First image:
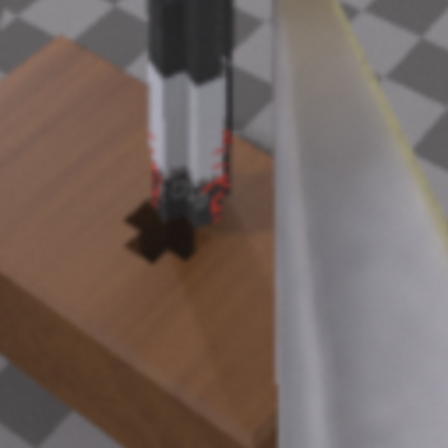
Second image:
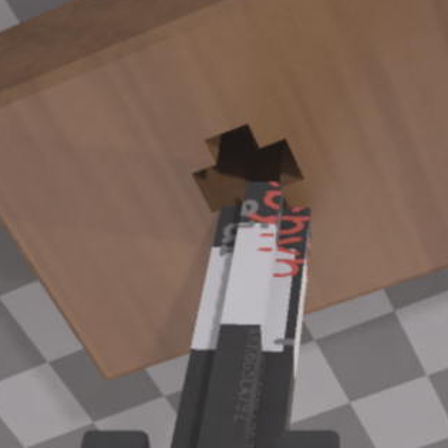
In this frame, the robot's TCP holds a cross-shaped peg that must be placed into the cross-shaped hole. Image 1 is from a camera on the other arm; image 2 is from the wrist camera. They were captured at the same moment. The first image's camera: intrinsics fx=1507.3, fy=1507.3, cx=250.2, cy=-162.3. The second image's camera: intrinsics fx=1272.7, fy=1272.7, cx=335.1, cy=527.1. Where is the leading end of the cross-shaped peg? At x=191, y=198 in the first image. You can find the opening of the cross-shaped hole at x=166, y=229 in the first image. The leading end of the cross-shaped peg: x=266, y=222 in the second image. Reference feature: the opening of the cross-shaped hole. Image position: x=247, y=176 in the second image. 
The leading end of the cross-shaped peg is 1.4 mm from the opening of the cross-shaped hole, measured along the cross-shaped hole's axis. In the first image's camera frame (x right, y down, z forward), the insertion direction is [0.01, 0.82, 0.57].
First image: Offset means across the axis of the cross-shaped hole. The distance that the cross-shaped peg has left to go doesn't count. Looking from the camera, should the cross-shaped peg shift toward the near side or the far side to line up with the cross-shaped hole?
Near side
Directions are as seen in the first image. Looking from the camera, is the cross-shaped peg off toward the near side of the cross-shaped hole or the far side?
Far side
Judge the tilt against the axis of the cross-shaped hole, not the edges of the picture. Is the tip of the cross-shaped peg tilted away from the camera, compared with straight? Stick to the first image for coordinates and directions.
Yes
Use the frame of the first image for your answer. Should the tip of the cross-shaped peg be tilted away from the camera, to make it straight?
No
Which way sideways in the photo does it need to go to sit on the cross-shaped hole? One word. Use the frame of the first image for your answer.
left
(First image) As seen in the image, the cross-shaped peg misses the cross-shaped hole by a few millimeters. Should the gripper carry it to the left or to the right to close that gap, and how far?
To the left, 3 mm
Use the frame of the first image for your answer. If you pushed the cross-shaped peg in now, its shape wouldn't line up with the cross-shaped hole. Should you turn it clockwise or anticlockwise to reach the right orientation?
Turn it anticlockwise.
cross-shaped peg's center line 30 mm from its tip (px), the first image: x=191, y=32
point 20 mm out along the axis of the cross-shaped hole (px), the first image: x=160, y=119
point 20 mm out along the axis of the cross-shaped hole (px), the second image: x=235, y=278
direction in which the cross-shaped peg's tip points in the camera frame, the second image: [0.05, -0.70, 0.71]
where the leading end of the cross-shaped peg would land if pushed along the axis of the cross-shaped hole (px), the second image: x=267, y=215
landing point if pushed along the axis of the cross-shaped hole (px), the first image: x=192, y=205
